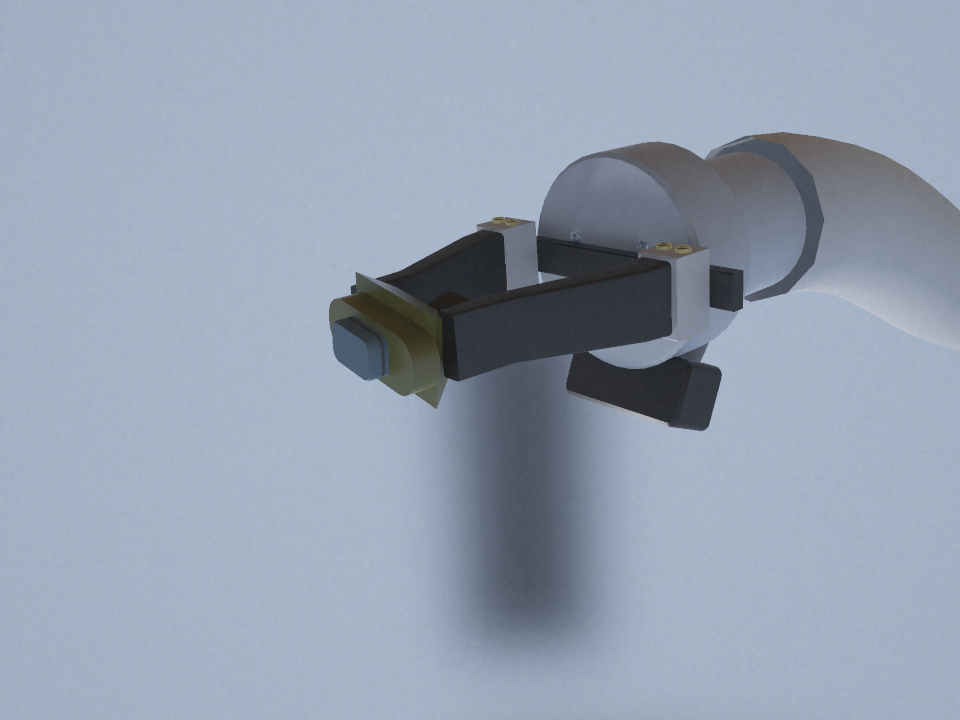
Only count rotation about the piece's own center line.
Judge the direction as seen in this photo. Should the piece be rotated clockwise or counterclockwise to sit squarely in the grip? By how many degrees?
8.3° counterclockwise

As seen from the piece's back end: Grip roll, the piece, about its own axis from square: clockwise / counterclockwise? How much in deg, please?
8.3° counterclockwise

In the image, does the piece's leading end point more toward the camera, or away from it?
Toward

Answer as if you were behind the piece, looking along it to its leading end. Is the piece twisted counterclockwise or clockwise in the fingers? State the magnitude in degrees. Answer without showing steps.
8.3° counterclockwise

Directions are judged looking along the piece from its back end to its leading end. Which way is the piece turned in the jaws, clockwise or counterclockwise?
Counterclockwise
